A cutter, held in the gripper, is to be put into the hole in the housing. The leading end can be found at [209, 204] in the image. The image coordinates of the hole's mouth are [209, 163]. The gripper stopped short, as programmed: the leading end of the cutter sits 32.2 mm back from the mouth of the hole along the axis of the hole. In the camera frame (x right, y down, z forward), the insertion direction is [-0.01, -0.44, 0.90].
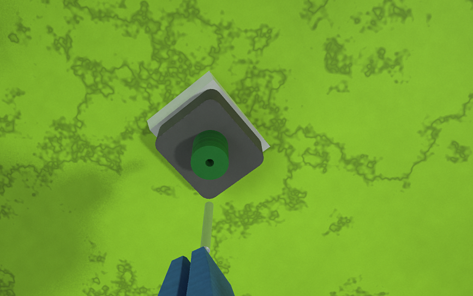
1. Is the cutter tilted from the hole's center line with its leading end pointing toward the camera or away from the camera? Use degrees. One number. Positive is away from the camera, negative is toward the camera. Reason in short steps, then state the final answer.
If it were straight, the cutter would be seen about 31° from end-on
It's seen about 33° from end-on
Its back end leans 33 - 31 = 2° away from the camera, so its leading end points toward the camera
=> -2
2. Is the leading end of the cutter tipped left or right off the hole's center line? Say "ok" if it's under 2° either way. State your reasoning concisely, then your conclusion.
Leading end at [209, 204]
20 mm back along its center line: [205, 240]
If it were straight, that would be at [207, 239]
The difference has a component of 1.8 px left
At about 3.33 px/mm, that's 1.8 / 3.33 = 0.5 mm
Its back end leans asin(0.5 / 20) = 1° that way, so its leading end points right
=> ok
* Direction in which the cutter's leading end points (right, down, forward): [0.02, -0.46, 0.89]
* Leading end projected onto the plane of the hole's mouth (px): [211, 162]
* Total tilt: 2°
